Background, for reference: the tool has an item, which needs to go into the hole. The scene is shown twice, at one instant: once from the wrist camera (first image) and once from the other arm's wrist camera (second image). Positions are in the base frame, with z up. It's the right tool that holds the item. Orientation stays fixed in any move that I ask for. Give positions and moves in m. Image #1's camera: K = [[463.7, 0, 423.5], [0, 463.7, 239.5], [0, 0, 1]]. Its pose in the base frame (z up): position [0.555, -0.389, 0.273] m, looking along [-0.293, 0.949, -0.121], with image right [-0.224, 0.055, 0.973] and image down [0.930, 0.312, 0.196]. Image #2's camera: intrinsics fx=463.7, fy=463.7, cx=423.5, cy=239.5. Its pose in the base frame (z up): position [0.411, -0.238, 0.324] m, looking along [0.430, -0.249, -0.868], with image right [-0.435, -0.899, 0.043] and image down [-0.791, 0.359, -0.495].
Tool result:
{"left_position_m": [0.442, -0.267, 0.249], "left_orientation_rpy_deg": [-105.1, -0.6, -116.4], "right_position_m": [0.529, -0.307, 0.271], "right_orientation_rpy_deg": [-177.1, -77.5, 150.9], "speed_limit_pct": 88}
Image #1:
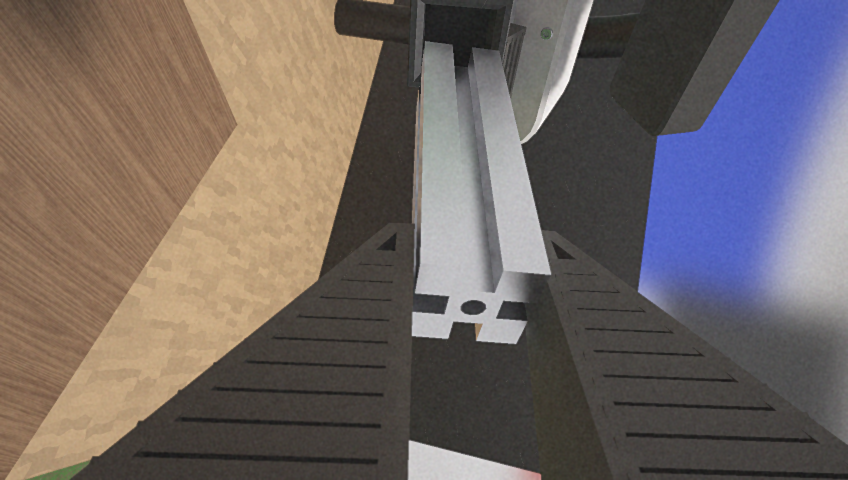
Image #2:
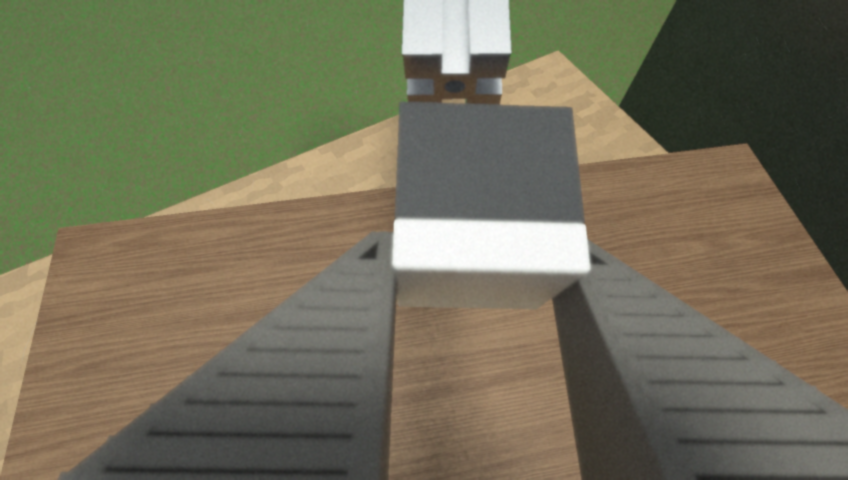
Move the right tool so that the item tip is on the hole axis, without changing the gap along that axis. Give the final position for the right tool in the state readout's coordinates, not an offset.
[0.527, -0.310, 0.271]
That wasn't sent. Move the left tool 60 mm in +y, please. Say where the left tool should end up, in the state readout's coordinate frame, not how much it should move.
[0.442, -0.207, 0.249]
